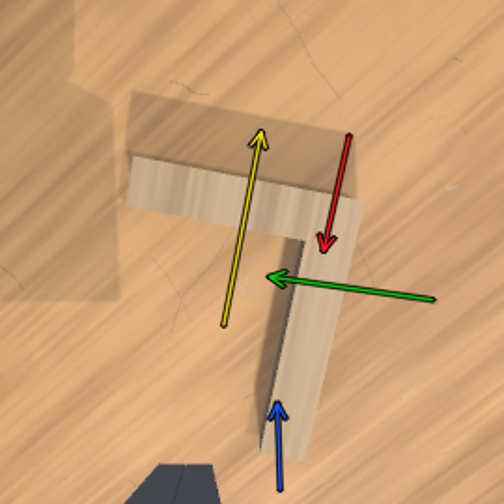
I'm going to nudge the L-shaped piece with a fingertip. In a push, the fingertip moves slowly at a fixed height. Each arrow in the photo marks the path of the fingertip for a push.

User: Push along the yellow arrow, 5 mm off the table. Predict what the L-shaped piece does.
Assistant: It slides, and turns clockwise by about 15° (seen from above).
